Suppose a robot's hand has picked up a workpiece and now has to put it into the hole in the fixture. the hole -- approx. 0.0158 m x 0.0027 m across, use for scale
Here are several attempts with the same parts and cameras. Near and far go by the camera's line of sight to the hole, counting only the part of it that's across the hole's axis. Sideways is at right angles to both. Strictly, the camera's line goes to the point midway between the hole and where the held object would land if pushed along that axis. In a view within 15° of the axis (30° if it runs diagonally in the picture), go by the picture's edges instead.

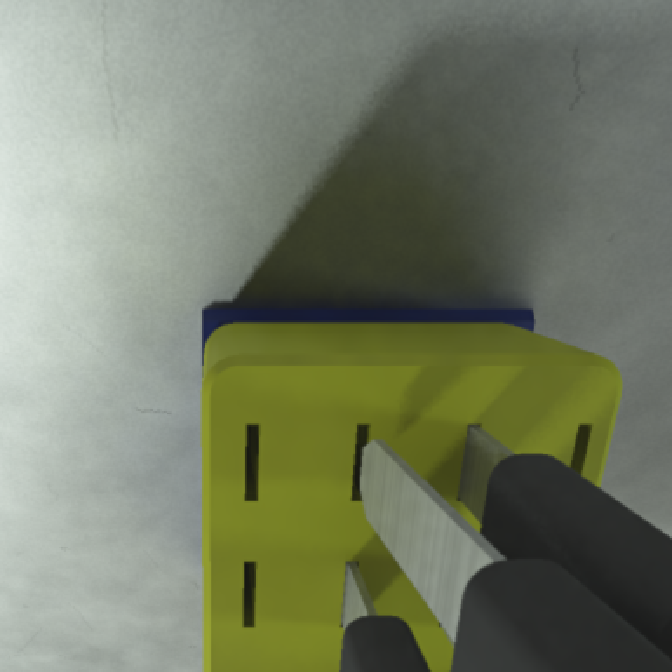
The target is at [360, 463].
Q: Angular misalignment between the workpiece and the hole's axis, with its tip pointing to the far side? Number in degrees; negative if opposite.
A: -2.2

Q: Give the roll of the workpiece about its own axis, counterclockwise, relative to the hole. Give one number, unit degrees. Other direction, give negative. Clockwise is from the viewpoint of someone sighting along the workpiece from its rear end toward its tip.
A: 0.0

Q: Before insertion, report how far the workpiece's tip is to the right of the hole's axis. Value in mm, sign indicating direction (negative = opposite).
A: 0

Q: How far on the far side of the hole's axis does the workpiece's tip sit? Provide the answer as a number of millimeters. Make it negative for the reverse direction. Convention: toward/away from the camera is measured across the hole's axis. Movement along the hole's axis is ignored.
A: 0

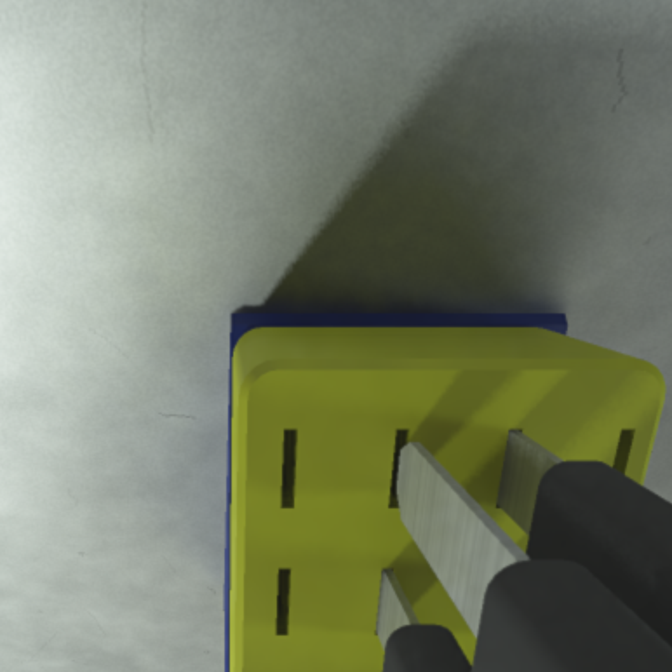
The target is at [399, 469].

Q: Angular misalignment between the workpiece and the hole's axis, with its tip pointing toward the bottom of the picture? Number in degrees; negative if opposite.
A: 0.0

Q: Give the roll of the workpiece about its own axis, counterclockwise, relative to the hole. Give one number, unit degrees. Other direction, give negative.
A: 0.0

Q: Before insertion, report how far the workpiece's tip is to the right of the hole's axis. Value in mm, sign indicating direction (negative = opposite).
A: 0

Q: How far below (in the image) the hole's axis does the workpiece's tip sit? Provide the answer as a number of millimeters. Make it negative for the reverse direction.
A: 0

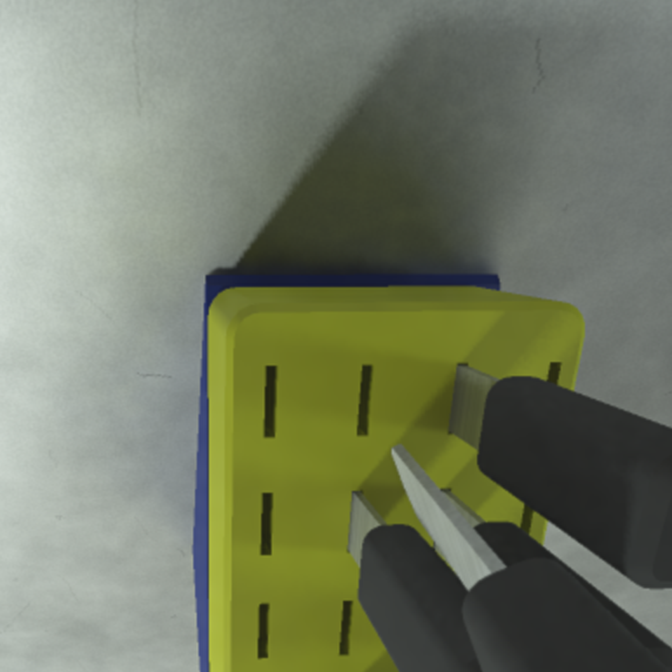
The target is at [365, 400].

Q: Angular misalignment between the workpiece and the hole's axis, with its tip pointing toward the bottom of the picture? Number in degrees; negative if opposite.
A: -0.3

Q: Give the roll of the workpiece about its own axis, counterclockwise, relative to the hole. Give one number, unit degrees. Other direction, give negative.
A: +25.0

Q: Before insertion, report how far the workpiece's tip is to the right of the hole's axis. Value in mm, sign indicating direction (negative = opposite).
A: 0

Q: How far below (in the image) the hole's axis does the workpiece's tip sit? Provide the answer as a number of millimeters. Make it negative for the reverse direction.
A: +7

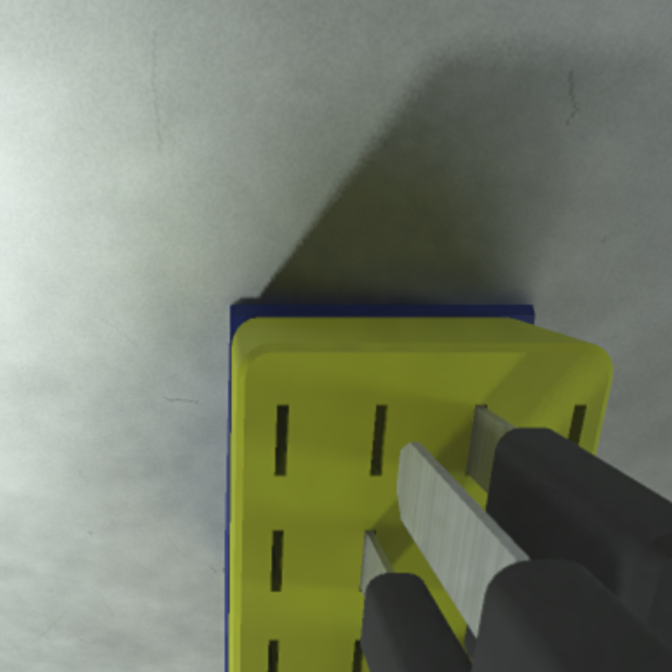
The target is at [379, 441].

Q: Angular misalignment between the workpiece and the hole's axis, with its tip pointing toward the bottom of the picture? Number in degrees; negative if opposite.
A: 0.0

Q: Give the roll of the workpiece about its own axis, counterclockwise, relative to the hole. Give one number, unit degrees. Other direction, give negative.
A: 0.0

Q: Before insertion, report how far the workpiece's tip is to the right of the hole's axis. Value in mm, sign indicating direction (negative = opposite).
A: 0

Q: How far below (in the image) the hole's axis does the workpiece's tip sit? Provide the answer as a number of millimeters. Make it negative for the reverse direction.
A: 0

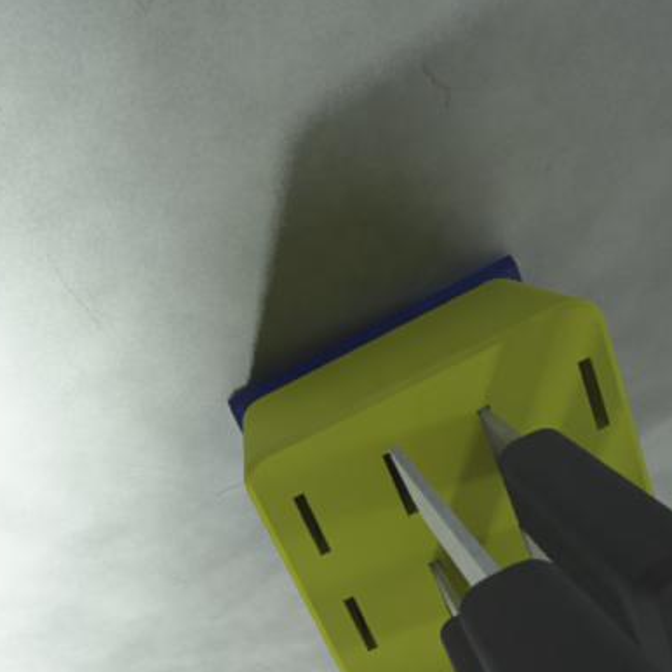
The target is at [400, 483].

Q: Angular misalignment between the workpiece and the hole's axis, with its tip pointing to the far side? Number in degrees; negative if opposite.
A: 0.0

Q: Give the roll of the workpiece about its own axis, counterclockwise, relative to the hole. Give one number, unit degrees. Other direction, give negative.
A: +3.3

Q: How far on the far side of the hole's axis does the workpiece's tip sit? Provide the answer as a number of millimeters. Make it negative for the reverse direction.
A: -10

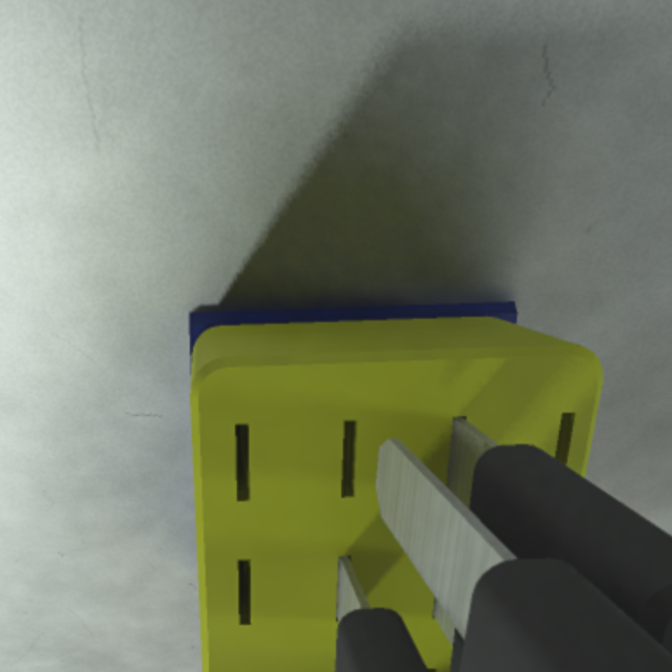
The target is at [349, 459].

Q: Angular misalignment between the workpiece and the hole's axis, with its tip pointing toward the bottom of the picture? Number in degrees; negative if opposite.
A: -0.2

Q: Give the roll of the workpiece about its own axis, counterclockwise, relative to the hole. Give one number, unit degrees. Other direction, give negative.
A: -1.8

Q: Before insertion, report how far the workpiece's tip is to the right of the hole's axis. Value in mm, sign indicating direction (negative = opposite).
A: +5

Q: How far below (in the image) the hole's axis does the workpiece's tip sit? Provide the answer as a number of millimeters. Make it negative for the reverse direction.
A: 0

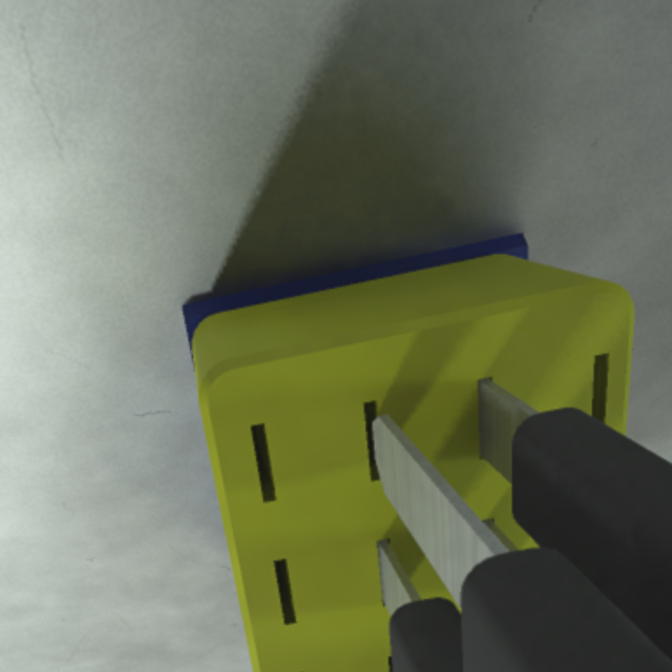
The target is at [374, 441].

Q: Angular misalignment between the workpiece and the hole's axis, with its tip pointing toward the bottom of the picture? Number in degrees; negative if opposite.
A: 0.0

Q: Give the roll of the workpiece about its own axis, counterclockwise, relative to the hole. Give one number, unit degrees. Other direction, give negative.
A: 0.0

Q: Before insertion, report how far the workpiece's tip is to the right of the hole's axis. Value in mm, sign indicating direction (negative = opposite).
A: 0

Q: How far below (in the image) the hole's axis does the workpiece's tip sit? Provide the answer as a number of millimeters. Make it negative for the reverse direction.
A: 0
